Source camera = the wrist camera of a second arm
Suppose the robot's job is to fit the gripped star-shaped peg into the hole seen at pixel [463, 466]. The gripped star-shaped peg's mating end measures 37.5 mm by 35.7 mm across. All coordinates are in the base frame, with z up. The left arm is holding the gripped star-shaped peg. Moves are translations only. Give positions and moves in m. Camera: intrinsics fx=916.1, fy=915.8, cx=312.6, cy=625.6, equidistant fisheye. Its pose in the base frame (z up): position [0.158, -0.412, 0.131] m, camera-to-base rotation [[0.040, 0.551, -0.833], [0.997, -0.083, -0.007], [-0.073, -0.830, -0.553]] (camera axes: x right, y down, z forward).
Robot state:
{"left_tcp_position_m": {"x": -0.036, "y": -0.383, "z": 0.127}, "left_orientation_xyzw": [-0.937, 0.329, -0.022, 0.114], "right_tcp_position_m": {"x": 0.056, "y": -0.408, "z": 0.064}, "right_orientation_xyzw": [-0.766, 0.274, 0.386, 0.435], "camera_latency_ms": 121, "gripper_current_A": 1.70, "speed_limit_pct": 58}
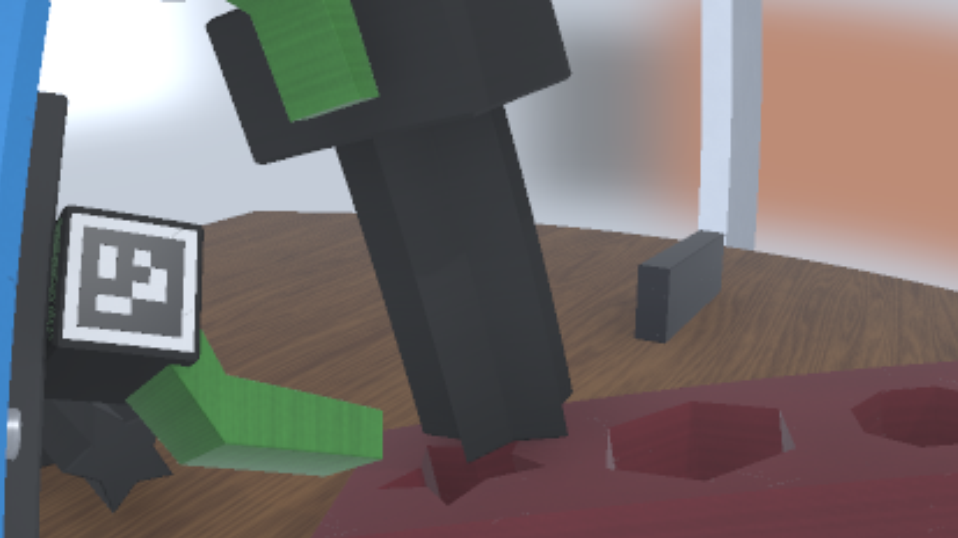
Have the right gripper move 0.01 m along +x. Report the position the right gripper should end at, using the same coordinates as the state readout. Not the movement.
{"x": 0.066, "y": -0.408, "z": 0.064}

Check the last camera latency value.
121 ms
